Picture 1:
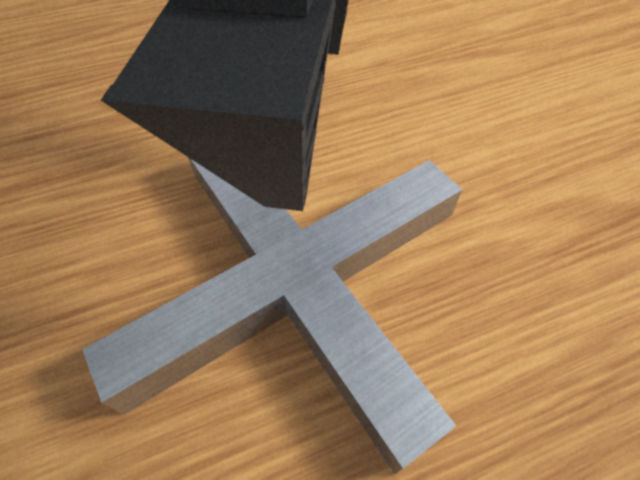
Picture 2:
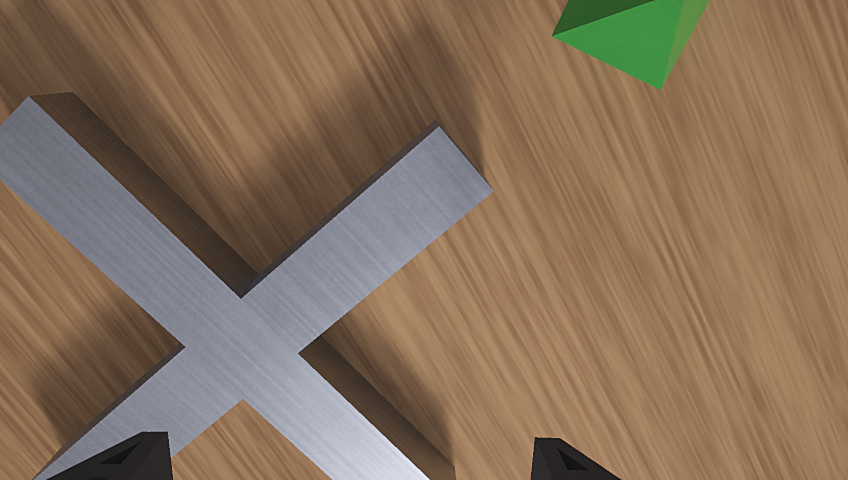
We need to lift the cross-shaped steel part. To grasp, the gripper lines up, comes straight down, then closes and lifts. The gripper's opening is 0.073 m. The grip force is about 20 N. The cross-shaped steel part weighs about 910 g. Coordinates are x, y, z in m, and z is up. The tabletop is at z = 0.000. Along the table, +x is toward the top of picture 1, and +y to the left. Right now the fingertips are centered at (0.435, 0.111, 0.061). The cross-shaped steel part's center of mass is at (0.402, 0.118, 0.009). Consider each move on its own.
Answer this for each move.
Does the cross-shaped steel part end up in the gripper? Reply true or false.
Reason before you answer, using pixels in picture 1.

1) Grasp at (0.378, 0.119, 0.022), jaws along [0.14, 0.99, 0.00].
Open fingertips: (189, 300) and (393, 326)
Their height above the table: 0.022 m
Way in: clear.
Between the pads: nothing. They close 0.003 m short of it.
Answer: false

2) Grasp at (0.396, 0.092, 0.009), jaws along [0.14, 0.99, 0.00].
Open fingertips: (269, 274) and (452, 295)
Their height above the table: 0.009 m
Way in: a finger hits the cross-shaped steel part at (263, 275).
Answer: false
